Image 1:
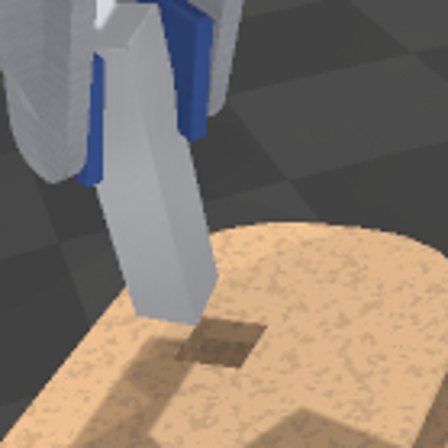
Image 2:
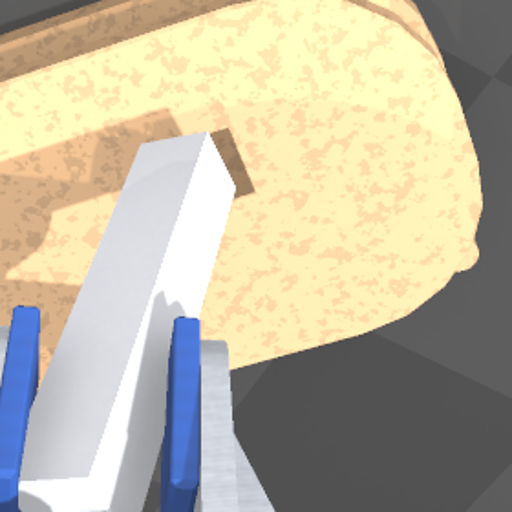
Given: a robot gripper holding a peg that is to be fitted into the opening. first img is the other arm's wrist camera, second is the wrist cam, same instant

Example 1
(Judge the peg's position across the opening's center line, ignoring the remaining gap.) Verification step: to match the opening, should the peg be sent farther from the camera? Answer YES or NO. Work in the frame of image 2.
YES
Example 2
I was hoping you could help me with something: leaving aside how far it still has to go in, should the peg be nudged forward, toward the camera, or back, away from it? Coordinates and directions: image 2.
back
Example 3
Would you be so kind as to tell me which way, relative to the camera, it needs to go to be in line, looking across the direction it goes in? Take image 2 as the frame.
Away from the camera
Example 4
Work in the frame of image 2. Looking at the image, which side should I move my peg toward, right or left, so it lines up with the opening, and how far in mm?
Right, 1.7 mm
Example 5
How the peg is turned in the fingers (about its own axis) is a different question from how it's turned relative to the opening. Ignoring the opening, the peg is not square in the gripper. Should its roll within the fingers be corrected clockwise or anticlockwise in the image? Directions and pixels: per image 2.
Clockwise
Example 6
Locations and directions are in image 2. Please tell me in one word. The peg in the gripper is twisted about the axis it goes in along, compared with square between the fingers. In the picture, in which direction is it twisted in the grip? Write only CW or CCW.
CCW
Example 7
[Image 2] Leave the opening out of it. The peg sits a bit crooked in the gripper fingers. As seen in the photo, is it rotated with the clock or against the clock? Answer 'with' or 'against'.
against
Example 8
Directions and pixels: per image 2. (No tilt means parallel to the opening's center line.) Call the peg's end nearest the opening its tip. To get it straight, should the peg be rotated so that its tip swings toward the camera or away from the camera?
Away from the camera
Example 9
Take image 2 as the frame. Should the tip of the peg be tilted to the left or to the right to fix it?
The tip should be tilted to the left.
